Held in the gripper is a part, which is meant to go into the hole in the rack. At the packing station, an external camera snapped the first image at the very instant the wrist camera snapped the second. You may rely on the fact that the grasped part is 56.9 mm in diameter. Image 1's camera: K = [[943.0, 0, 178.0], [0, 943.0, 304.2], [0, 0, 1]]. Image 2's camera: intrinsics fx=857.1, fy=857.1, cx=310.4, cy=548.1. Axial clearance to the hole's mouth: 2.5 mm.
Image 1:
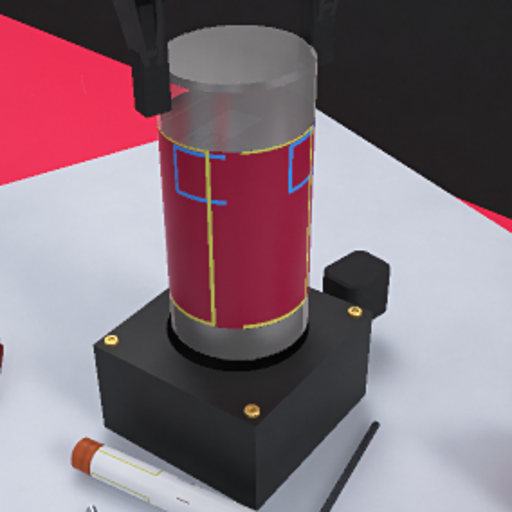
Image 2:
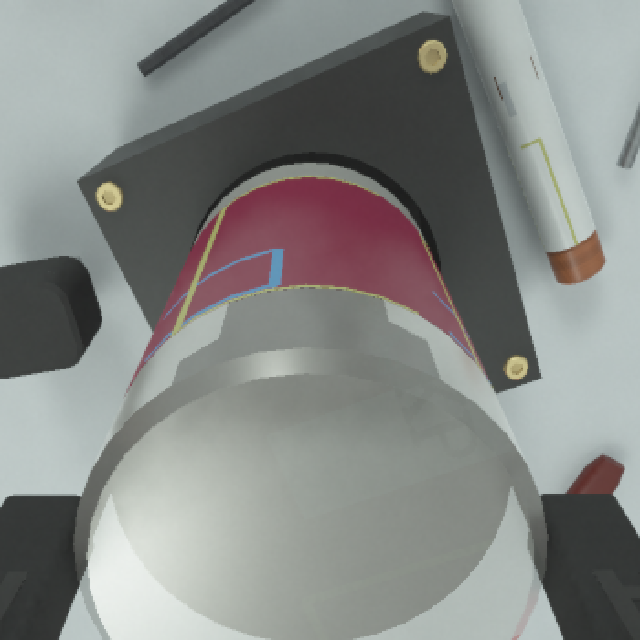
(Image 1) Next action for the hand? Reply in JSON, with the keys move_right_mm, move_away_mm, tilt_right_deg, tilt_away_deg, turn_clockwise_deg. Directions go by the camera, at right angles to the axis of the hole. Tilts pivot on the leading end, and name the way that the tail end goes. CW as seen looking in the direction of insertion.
{"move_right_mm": -0.8, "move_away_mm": -0.4, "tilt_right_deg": 0, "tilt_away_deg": 0, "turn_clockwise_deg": 0}
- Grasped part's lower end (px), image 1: (239, 319)
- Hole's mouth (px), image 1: (237, 325)
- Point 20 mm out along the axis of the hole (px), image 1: (236, 286)
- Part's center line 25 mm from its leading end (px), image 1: (238, 270)
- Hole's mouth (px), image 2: (314, 290)
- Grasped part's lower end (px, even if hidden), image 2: (310, 293)
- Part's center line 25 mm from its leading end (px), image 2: (310, 328)
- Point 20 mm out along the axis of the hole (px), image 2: (314, 317)
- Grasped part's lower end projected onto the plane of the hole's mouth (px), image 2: (310, 289)
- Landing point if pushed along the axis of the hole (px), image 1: (239, 324)
